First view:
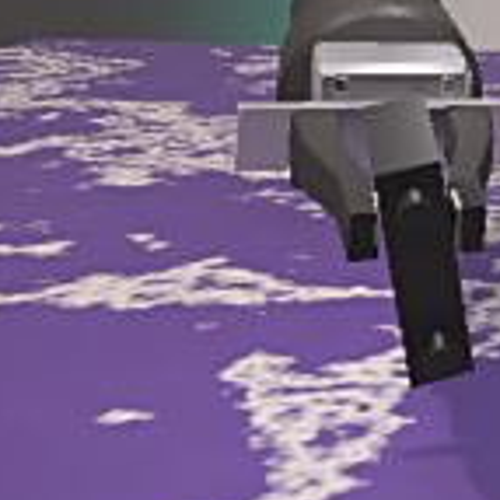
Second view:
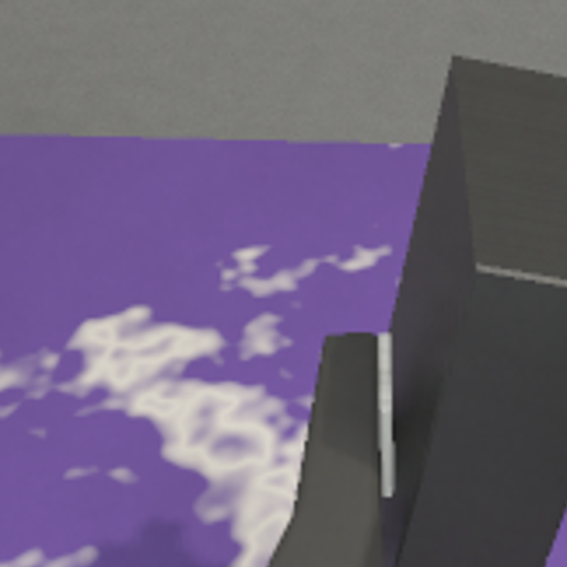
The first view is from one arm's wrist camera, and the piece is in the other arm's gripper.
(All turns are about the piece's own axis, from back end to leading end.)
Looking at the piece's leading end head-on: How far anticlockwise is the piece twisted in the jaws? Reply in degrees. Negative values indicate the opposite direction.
12
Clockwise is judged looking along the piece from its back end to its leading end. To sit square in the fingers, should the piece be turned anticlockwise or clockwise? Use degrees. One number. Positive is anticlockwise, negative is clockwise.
12
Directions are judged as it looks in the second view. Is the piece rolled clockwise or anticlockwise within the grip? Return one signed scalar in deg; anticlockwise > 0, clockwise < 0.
-12
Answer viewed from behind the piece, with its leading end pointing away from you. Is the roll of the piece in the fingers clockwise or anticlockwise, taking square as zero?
clockwise
